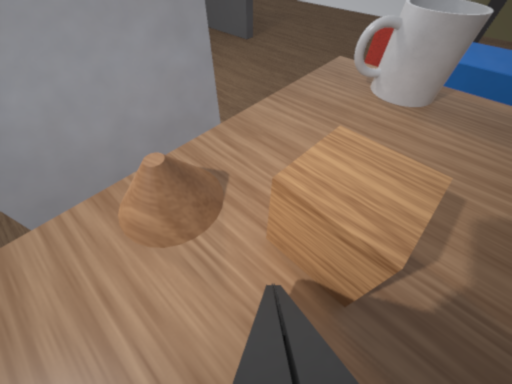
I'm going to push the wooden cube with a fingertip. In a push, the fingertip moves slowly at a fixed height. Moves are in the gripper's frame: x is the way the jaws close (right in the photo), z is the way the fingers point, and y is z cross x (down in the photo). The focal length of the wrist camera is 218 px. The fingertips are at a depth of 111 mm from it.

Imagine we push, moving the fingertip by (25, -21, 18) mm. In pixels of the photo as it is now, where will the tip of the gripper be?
(313, 250)

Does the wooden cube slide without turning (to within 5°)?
Yes.
